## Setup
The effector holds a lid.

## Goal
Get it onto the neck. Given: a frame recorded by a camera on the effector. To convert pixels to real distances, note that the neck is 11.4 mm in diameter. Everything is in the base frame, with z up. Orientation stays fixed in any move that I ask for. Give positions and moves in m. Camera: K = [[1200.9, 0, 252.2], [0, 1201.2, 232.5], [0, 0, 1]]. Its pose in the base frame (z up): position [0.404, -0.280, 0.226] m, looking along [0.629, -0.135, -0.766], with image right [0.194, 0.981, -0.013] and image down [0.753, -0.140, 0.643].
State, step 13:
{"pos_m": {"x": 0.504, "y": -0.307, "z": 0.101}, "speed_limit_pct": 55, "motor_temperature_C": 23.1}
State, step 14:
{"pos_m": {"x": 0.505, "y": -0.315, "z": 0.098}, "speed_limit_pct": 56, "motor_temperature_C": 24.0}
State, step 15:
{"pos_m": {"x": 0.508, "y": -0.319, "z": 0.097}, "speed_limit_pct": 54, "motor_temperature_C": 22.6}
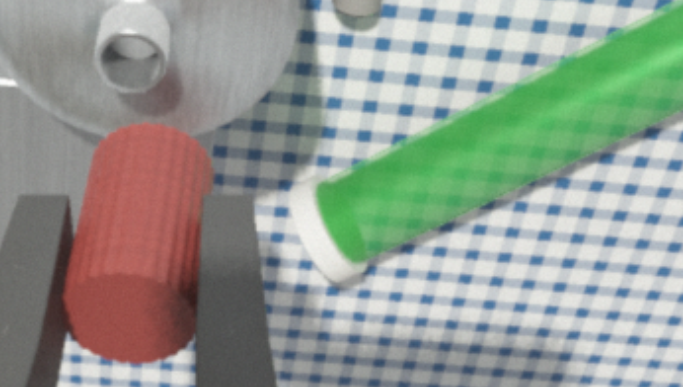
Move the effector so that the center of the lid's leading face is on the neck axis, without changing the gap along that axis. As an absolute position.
{"x": 0.499, "y": -0.322, "z": 0.097}
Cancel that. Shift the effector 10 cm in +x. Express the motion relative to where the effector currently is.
{"x": 0.100, "y": 0.000, "z": 0.000}
